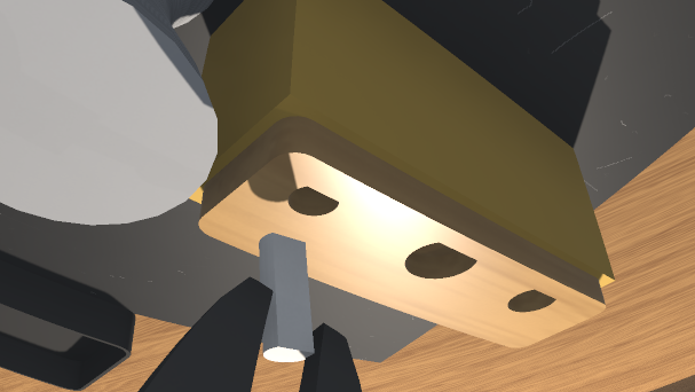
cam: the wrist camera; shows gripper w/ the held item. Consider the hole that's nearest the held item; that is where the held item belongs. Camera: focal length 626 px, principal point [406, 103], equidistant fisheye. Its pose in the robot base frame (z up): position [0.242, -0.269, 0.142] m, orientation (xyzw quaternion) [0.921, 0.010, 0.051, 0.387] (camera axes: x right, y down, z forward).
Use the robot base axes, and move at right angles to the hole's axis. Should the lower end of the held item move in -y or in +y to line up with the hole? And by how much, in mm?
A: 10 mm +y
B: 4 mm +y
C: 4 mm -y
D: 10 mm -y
B

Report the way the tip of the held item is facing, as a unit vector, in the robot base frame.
[-0.06, 0.05, -1.00]

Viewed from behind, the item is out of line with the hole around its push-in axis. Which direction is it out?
Counterclockwise

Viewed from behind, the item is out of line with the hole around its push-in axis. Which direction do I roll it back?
Clockwise

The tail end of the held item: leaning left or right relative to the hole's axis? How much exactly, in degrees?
4° right

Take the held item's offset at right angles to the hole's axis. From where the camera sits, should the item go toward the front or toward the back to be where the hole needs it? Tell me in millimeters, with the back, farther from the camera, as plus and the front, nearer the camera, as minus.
-4 mm

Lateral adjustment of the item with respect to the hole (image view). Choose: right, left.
Right

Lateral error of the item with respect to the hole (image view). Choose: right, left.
Left

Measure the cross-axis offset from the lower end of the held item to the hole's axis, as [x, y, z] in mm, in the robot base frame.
[7.2, 3.8, 0.0]

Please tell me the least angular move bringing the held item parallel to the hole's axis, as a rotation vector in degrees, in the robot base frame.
[-3, -4, 0]
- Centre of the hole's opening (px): [313, 201]
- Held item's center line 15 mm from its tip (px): [285, 305]
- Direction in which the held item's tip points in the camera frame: [-0.15, -0.74, 0.65]
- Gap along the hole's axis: 9 mm
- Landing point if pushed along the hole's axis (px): [283, 211]
